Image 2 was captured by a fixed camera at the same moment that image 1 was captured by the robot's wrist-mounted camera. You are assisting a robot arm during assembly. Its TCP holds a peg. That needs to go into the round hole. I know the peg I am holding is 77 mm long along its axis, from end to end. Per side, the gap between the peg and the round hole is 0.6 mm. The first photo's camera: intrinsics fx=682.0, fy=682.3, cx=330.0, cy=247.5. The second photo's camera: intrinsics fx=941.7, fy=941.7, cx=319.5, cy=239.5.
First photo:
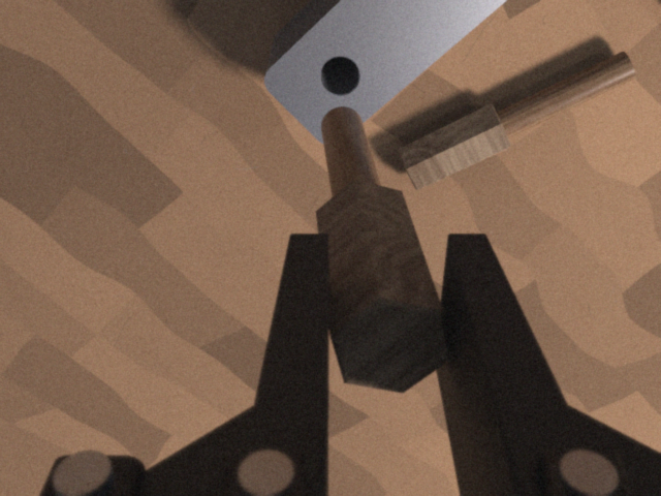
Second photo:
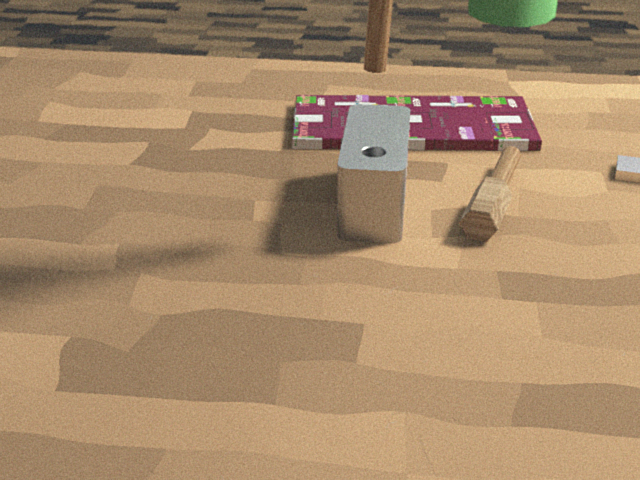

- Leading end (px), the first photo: (341, 126)
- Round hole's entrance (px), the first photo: (339, 76)
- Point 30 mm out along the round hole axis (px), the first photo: (341, 117)
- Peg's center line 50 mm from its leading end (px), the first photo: (368, 243)
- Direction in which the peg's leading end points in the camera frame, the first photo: [-0.07, -0.54, 0.84]
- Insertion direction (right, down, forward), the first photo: [0.00, -0.54, 0.84]
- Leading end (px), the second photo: (374, 69)
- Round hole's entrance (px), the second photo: (373, 151)
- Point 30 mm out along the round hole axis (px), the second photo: (375, 88)
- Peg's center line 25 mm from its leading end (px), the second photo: (379, 10)
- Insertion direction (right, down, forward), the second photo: [0.00, 0.85, 0.52]
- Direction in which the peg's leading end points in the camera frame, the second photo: [-0.06, 0.88, 0.48]
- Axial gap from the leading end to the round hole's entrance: 38.0 mm
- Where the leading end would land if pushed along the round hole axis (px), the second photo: (372, 151)
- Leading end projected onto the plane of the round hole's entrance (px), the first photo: (339, 72)
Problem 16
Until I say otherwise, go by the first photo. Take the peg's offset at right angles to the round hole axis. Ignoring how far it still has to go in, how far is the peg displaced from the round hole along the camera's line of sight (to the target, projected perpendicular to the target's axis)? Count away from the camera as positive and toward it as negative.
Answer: -1.1 mm
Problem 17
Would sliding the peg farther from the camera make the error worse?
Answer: No
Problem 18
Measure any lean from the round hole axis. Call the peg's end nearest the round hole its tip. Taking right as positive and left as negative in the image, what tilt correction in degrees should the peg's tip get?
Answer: 4°
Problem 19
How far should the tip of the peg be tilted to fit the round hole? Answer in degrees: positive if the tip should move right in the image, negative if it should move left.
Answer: +4°
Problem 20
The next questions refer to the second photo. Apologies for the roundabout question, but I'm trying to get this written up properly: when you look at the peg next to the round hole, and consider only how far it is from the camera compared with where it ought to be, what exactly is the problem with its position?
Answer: It's too far from the camera
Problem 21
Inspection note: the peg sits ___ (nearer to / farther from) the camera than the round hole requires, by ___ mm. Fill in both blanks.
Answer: Farther from, 0.8 mm
